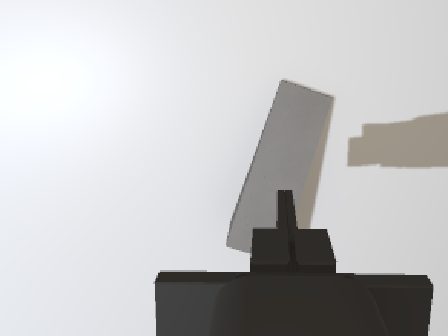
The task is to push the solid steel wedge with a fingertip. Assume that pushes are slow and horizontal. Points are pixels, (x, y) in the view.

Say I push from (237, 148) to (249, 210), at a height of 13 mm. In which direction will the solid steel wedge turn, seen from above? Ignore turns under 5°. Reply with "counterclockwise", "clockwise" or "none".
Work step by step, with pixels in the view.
In the view, it goes mostly down.
The center of mass is at (272, 186).
The push's line passes left of the center of mass.
Pushing down, left of the center of mass, turns it counterclockwise.
Answer: counterclockwise
